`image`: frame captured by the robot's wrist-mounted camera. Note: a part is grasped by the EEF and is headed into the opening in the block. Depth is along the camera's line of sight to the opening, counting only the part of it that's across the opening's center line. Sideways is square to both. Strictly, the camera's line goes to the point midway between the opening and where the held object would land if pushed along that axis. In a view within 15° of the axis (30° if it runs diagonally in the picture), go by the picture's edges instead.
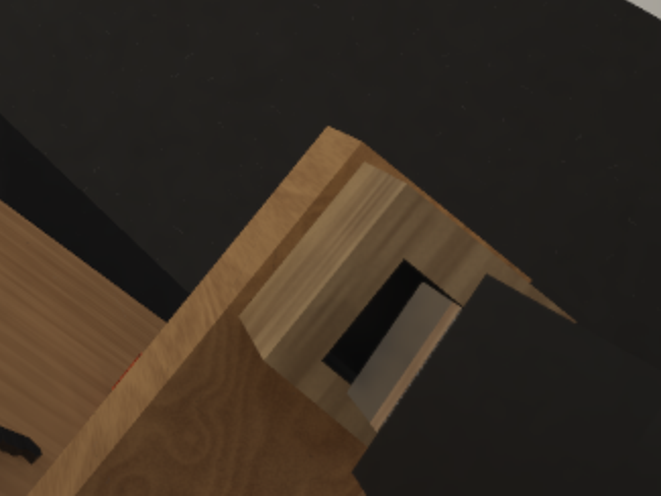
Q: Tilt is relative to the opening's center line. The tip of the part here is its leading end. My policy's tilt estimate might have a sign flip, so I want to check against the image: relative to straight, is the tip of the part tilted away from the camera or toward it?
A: The tip is tilted away from the camera.
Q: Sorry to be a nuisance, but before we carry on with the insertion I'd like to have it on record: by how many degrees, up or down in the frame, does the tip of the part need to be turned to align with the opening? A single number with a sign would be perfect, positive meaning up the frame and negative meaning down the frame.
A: +1.6°
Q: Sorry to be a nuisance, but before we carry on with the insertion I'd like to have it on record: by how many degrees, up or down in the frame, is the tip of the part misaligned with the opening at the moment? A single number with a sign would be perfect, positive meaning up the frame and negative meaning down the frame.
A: -1.6°
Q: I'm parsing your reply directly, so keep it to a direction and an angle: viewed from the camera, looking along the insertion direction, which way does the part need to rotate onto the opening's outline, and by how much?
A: clockwise 3.2°
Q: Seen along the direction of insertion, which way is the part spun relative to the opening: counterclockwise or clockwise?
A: It's spun counterclockwise.
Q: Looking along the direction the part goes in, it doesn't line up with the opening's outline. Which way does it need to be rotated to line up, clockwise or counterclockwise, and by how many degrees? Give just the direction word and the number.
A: clockwise 3.2
